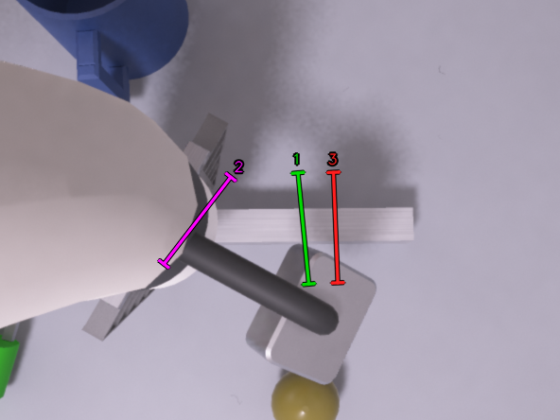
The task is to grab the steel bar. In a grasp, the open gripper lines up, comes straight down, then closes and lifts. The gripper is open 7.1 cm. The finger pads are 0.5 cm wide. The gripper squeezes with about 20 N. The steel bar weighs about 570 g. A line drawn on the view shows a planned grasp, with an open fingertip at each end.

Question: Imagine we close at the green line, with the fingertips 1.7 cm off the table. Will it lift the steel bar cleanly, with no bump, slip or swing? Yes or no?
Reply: Yes
